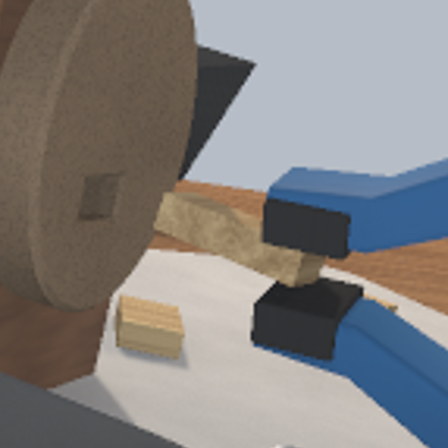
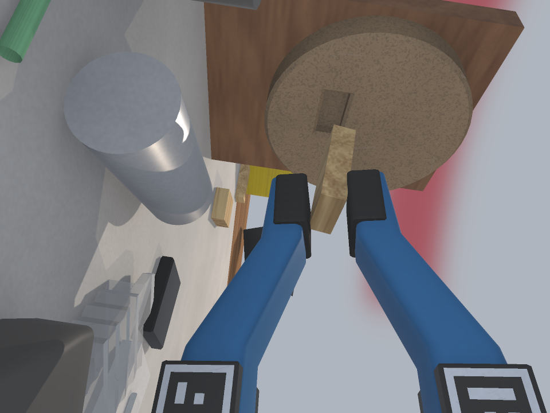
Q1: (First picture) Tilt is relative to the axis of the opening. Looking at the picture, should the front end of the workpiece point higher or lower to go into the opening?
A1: lower

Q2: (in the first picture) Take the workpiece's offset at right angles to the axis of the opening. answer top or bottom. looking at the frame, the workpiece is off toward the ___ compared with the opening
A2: top

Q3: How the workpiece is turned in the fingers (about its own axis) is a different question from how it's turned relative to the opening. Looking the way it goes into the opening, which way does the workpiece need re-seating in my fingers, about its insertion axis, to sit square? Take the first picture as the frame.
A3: Counterclockwise

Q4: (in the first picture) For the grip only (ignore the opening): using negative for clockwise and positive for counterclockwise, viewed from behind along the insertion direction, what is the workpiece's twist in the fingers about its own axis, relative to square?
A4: -16.4°

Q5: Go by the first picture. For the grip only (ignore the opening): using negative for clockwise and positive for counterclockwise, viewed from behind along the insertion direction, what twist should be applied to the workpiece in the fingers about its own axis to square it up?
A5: 16.4°

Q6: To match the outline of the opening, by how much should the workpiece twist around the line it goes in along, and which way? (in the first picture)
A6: Anticlockwise, 3.0°.

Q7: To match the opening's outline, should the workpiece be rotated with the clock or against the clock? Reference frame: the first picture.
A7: against

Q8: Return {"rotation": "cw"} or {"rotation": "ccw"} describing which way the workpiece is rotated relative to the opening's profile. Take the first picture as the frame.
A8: {"rotation": "cw"}
